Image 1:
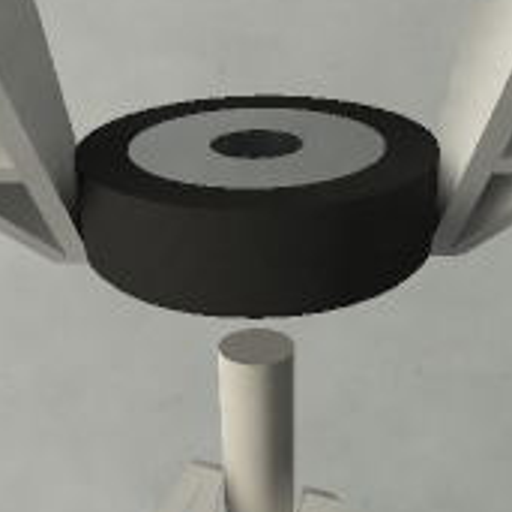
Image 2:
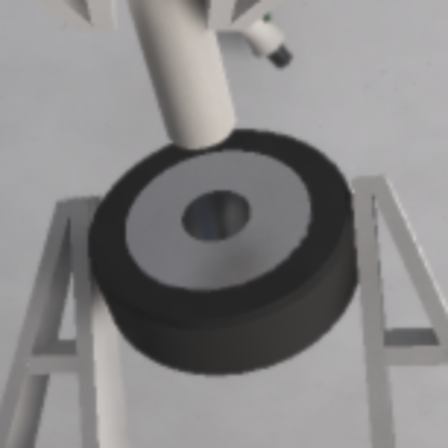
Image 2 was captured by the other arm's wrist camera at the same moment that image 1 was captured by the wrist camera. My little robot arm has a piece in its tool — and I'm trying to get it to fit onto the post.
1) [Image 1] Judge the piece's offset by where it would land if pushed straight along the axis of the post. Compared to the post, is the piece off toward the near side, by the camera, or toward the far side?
Toward the near side, 3 mm.

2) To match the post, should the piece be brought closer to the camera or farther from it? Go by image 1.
Farther
